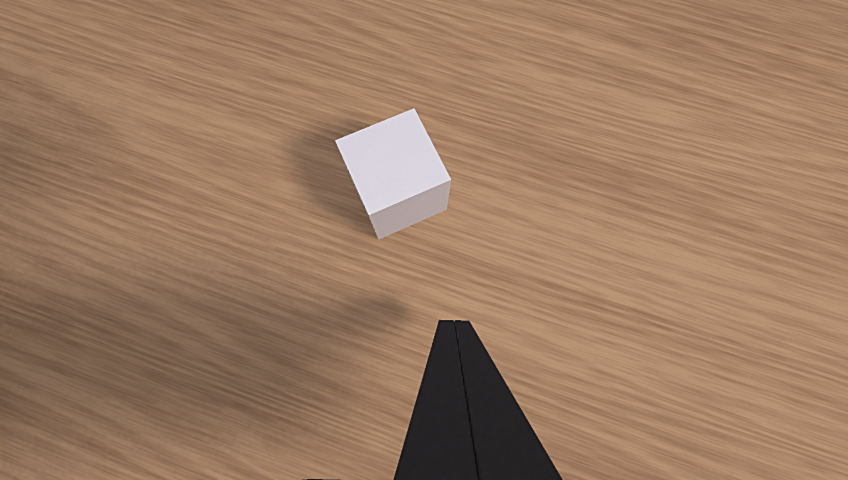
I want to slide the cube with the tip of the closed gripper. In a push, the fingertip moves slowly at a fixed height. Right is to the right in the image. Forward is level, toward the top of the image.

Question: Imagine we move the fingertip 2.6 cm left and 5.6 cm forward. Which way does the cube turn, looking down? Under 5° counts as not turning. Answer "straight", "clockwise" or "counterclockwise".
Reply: clockwise
